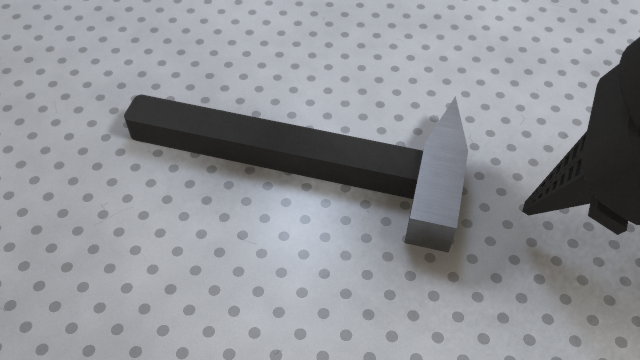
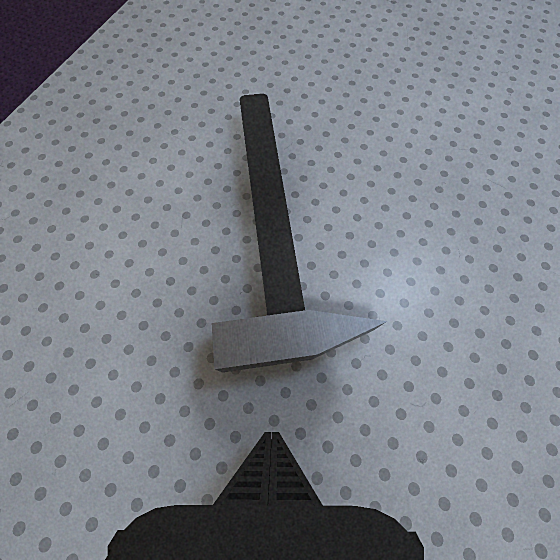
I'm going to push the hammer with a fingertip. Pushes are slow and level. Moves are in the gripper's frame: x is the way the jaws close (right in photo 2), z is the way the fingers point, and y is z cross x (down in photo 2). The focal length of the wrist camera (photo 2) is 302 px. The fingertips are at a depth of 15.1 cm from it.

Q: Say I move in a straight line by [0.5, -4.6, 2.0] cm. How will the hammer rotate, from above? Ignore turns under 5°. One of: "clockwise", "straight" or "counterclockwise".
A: straight

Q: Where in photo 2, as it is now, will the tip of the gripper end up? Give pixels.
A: [281, 334]

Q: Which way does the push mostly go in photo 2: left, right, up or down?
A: up

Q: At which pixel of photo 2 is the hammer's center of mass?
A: [281, 320]

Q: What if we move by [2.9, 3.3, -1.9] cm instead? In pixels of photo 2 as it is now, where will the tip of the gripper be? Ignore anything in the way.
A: [336, 533]

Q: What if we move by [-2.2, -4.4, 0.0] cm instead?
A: [227, 349]

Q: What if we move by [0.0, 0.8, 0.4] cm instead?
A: [272, 448]

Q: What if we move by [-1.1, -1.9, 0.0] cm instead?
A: [249, 397]

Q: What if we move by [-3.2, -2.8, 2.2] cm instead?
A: [215, 366]
